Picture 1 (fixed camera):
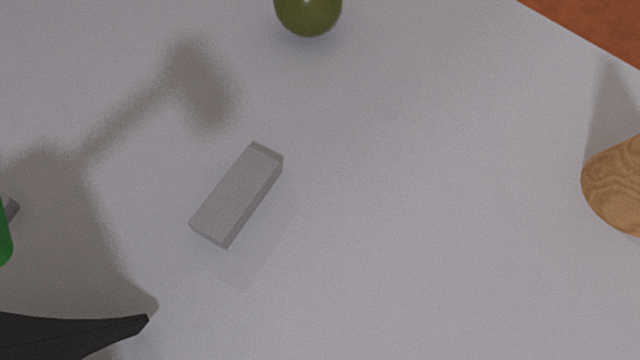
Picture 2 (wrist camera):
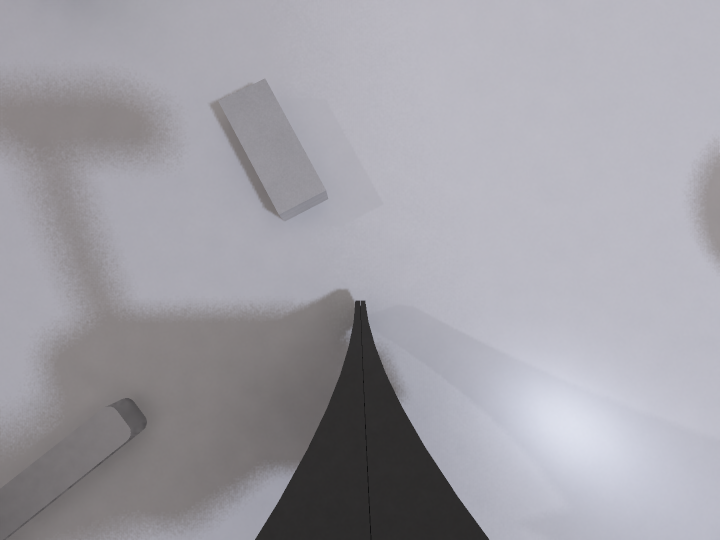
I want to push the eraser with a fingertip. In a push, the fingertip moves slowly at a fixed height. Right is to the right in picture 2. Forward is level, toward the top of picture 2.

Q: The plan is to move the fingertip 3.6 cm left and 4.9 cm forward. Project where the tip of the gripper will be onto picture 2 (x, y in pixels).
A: [282, 201]

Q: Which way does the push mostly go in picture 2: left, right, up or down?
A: up

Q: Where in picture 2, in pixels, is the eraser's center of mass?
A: [275, 152]

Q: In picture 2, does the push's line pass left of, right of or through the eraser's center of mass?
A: Left of it

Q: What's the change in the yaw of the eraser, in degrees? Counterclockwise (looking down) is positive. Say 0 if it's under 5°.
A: -7
